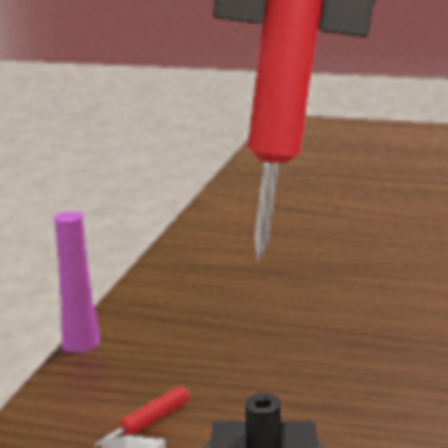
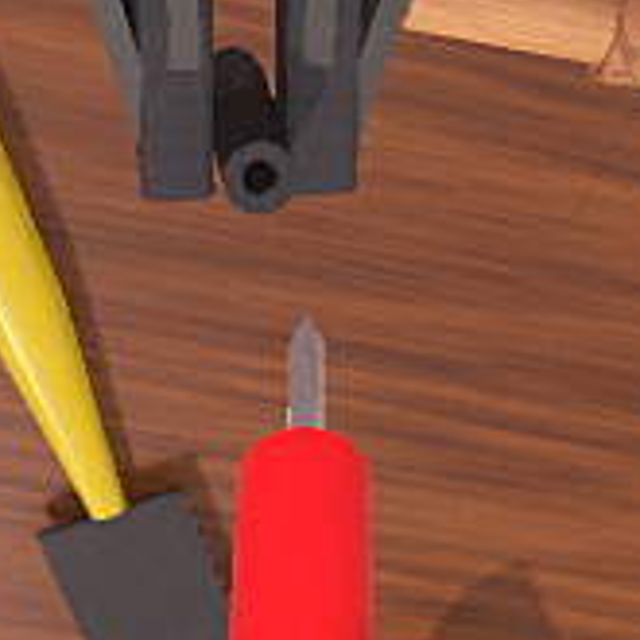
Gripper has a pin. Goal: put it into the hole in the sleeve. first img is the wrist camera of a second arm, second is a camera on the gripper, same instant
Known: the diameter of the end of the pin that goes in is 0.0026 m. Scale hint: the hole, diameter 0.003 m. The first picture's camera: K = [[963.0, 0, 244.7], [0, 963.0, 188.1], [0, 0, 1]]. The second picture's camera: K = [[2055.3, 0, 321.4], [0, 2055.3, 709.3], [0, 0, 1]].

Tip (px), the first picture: (259, 260)
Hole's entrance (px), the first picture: (262, 402)
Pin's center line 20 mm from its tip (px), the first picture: (273, 146)
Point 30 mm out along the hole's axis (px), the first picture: (259, 255)
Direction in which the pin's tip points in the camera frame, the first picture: [-0.12, 0.97, 0.22]
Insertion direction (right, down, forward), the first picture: [0.03, 0.93, 0.36]
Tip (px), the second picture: (307, 315)
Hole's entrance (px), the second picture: (260, 178)
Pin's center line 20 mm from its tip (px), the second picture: (304, 483)
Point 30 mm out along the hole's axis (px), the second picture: (307, 333)
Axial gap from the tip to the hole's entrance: 30 mm
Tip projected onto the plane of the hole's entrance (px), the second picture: (260, 163)
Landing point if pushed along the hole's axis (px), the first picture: (262, 407)

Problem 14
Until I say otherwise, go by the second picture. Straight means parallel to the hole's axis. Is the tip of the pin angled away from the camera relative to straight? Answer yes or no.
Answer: no

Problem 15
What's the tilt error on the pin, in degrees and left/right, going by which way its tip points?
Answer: 11° right

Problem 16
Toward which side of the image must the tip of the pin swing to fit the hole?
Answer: Left

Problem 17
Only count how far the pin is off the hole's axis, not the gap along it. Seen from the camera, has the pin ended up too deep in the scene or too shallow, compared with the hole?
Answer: Too shallow

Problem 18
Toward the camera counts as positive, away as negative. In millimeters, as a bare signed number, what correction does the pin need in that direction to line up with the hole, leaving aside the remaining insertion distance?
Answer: -1

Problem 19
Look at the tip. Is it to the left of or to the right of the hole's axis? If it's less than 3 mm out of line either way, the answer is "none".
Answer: none
